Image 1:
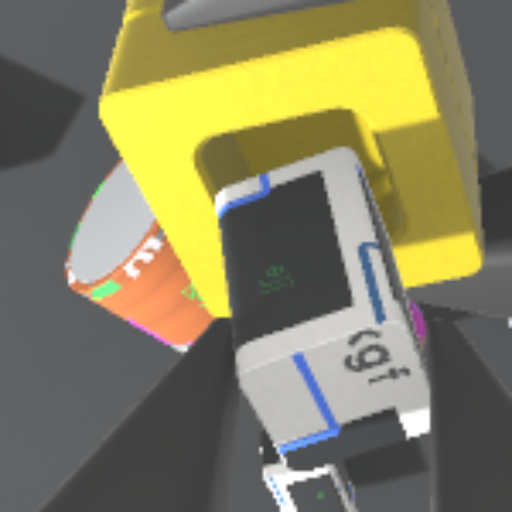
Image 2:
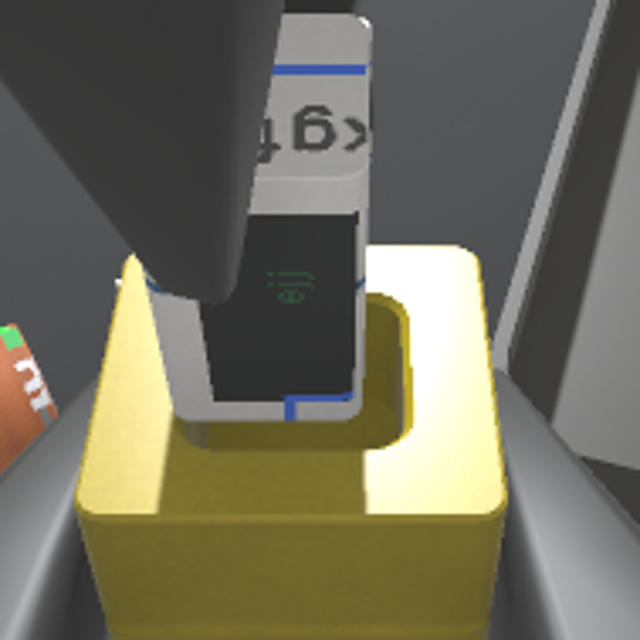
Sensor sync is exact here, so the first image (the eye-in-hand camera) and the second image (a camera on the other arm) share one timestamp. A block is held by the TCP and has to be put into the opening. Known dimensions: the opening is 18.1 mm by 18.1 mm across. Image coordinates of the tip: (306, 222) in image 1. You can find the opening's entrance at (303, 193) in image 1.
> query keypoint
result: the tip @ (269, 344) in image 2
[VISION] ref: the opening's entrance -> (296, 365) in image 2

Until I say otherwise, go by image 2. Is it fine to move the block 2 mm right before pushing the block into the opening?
No. Swing the block's rear end 11 degrees farther from the camera, pivoting on its tip. Then make that move, and guide it straight in.

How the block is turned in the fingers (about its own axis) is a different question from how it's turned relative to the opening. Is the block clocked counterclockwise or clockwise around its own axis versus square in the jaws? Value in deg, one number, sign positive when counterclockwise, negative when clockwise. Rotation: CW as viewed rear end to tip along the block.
17
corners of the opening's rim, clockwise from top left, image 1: (191, 145), (361, 106), (407, 238), (253, 270)
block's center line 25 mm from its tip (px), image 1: (341, 386)
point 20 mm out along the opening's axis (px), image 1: (293, 329)
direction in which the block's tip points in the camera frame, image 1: [-0.20, -0.69, 0.69]
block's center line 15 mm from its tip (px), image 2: (259, 219)
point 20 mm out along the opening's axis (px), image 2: (287, 162)
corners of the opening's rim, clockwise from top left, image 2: (199, 296), (400, 296), (406, 443), (179, 443)
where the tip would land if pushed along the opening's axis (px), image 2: (270, 362)
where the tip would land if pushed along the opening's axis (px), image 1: (307, 210)
